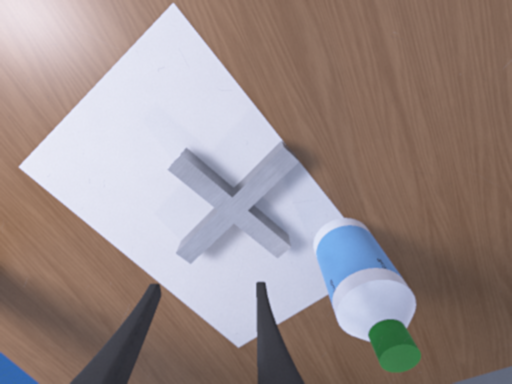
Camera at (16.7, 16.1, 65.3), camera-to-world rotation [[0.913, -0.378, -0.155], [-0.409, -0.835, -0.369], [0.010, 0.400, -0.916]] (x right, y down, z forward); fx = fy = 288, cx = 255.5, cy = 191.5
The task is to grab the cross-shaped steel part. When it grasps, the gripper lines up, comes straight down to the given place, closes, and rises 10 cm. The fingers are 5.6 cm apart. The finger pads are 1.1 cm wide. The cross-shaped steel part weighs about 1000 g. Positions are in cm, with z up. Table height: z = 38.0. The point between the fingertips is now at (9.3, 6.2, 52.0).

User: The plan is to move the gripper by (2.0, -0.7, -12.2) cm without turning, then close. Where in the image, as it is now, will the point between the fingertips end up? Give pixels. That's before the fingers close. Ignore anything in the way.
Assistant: (247, 198)

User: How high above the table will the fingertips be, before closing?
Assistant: 1.9 cm

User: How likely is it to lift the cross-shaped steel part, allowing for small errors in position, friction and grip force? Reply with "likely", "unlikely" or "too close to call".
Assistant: unlikely
